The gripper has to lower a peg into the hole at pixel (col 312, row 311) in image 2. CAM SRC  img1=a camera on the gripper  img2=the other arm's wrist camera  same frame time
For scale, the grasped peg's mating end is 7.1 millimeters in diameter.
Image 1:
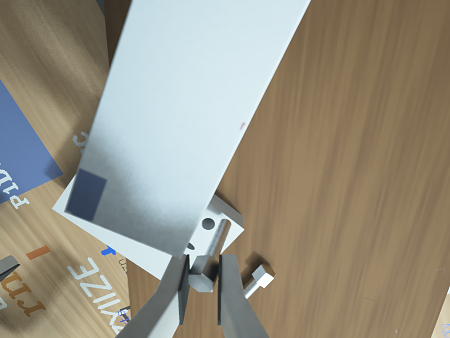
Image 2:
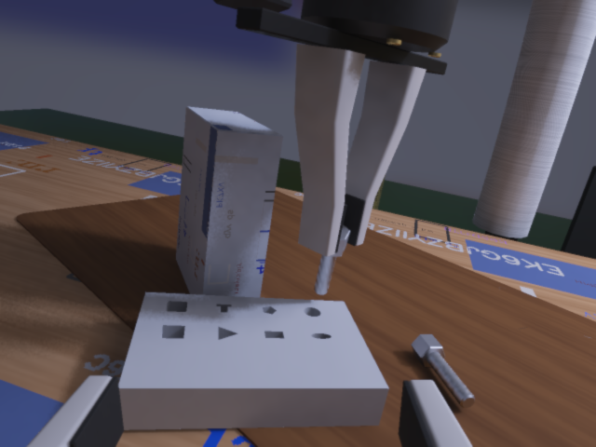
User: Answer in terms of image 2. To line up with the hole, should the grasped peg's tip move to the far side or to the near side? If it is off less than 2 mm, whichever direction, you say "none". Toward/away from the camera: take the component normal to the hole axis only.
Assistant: Near side
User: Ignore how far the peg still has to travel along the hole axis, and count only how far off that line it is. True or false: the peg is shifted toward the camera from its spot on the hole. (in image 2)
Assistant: False
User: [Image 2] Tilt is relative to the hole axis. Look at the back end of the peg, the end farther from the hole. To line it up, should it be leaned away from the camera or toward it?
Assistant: Away
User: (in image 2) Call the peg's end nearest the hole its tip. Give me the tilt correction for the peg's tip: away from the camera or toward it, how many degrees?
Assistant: Toward the camera, 21°
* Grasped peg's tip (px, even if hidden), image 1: x=226, y=222
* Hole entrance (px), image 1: x=208, y=224
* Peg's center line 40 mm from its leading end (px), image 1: x=201, y=280
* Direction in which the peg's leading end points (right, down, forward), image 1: [0.29, -0.47, 0.84]
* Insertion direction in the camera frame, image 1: [0.00, -0.28, 0.96]
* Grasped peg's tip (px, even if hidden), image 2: x=320, y=290
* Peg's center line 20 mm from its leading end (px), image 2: x=327, y=263
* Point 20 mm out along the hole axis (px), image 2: x=319, y=275
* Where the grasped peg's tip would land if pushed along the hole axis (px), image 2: x=318, y=301
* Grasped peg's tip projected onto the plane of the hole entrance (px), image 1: x=226, y=217
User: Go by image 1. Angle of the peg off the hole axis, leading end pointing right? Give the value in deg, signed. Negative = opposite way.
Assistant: 15
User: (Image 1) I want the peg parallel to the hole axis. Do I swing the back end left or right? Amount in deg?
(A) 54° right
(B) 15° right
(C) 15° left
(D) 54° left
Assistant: B
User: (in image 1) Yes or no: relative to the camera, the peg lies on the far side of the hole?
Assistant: No
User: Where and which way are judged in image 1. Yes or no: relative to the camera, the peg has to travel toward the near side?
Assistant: No
